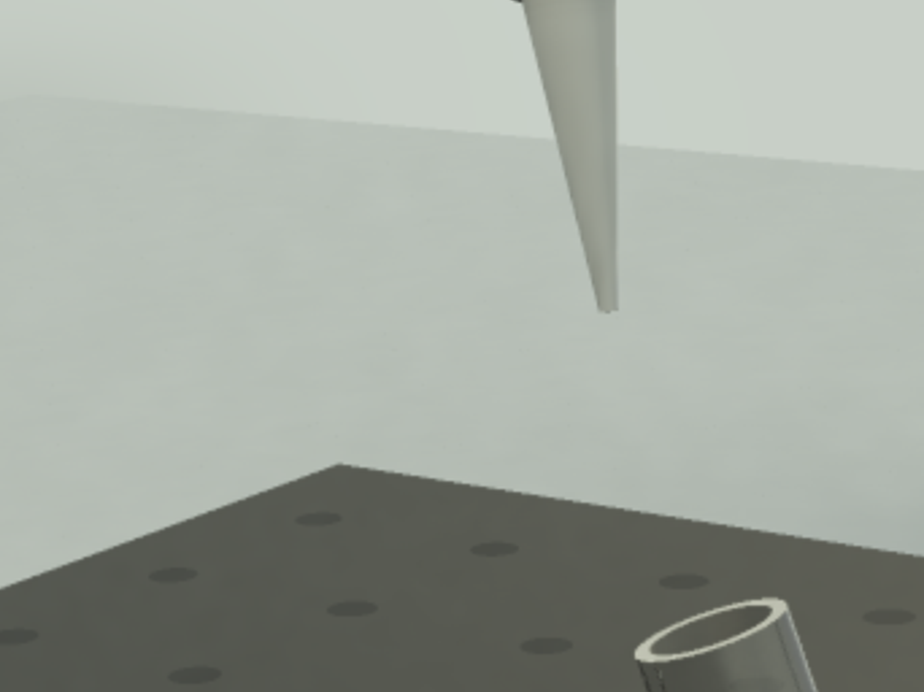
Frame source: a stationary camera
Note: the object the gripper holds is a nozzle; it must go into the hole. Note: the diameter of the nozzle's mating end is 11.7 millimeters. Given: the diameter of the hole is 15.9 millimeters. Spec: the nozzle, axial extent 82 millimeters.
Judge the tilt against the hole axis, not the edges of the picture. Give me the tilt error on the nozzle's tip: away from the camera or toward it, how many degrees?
Toward the camera, 10°

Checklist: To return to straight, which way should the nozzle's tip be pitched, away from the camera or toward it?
The tip should be pitched 10° away from the camera.

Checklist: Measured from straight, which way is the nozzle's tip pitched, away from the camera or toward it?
The tip is pitched 10° toward the camera.

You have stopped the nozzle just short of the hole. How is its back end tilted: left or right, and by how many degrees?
Right, 12°

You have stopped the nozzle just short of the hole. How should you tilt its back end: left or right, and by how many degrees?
Left, 12°

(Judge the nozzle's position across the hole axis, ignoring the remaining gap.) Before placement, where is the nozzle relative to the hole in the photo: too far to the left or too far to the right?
It's too far to the right.

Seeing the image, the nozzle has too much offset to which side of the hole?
The right
